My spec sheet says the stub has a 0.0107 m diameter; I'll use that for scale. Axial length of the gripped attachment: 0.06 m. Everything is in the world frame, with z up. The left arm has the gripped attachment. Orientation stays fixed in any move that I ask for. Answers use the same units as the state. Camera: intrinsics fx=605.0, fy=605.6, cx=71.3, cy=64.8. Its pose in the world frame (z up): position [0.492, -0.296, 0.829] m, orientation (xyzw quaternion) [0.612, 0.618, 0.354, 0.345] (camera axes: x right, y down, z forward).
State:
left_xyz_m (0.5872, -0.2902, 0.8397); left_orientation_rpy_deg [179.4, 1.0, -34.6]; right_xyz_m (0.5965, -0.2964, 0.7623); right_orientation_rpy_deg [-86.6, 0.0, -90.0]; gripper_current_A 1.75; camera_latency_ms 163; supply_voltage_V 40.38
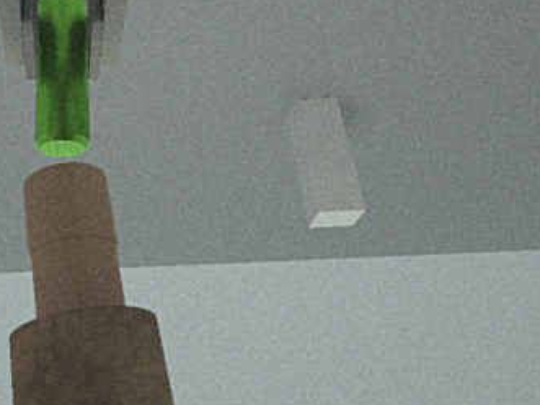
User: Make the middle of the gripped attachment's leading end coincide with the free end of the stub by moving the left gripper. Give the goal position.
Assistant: (0.5918, -0.2906, 0.8313)
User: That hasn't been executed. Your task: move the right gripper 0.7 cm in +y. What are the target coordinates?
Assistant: (0.5965, -0.2894, 0.7623)
